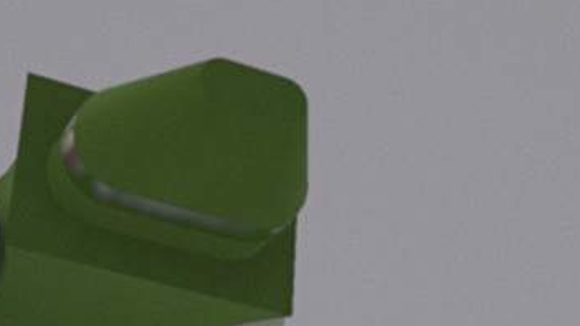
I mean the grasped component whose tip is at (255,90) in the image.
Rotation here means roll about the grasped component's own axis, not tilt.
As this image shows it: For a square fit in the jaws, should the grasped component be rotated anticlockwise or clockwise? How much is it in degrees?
8° anticlockwise
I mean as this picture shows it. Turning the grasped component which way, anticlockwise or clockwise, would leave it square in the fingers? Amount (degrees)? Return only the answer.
8° anticlockwise
